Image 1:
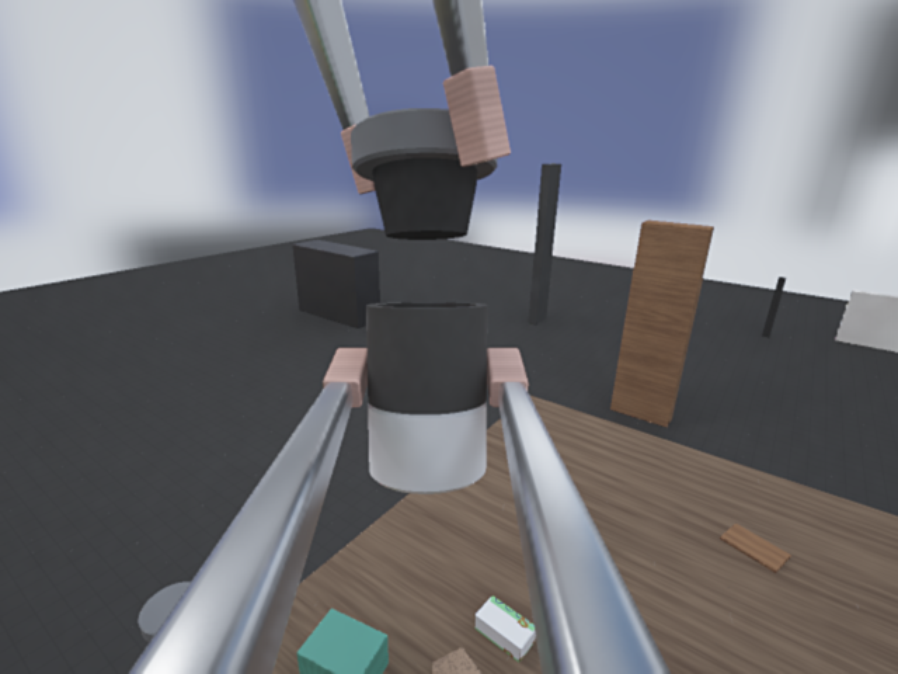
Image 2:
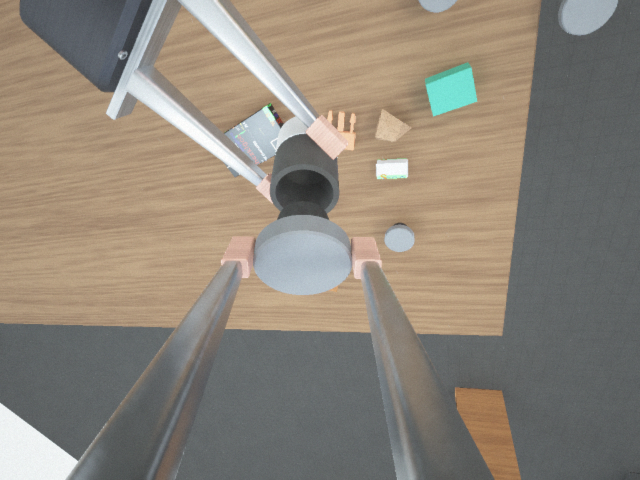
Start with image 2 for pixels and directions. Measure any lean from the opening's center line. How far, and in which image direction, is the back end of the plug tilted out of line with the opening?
2° to the right
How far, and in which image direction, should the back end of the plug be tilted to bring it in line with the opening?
2° to the left
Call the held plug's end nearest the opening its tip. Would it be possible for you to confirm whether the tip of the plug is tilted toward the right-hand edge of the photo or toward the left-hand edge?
It is tilted toward the left-hand edge.
